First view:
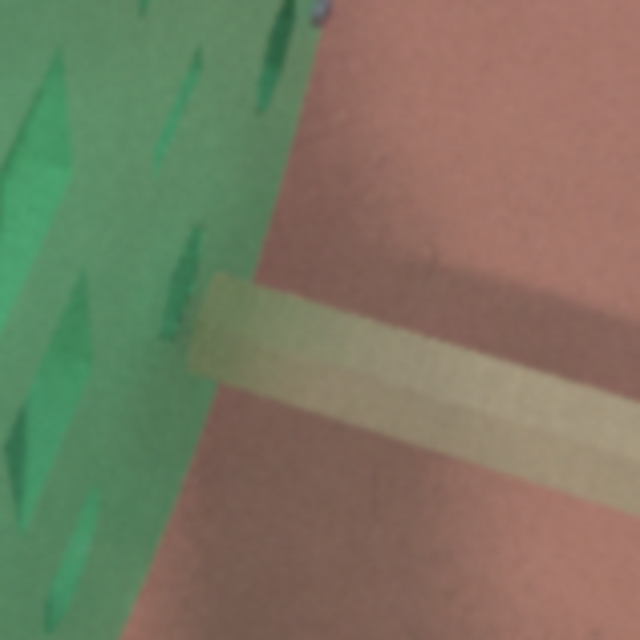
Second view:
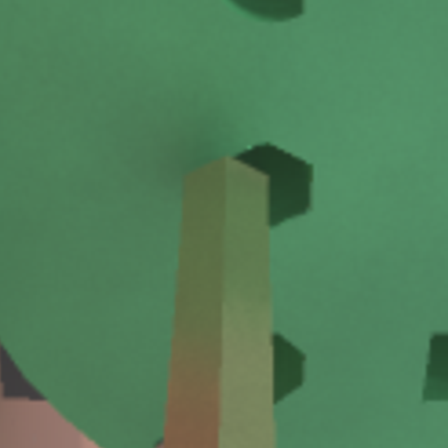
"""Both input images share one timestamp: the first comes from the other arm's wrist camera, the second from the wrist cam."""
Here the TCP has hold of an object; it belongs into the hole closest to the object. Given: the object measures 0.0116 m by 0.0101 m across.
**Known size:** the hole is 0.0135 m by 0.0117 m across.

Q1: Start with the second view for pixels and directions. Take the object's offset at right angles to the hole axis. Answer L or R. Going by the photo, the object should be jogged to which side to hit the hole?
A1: R

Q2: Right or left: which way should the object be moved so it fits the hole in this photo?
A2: right

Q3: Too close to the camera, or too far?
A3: Too close.
